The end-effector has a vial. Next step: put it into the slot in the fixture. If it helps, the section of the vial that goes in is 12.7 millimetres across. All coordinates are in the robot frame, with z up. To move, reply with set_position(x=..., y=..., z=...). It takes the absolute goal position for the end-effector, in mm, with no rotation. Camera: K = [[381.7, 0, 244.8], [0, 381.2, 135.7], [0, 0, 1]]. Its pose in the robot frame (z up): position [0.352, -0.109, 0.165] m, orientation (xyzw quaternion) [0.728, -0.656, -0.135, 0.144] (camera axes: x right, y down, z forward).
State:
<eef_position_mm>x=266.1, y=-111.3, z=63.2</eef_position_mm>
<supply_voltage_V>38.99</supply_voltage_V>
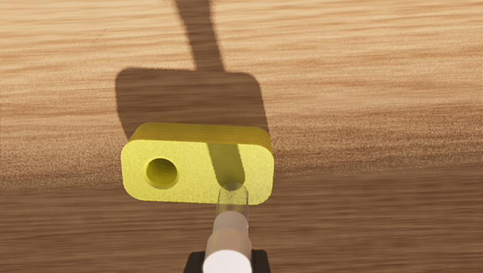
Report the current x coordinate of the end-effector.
266.1
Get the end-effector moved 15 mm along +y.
set_position(x=266.1, y=-96.3, z=63.2)
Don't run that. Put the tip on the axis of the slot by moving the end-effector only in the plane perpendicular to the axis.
set_position(x=270.4, y=-79.6, z=63.2)
